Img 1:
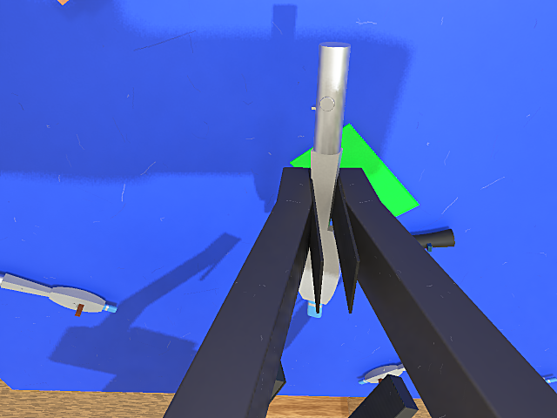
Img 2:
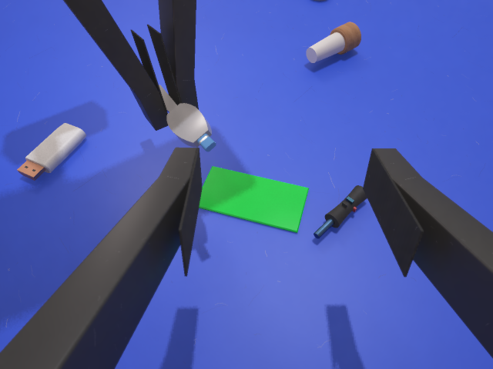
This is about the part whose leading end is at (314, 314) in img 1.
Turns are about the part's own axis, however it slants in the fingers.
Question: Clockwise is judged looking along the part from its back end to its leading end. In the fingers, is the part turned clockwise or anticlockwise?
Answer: Clockwise
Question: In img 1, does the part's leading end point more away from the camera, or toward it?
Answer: Away
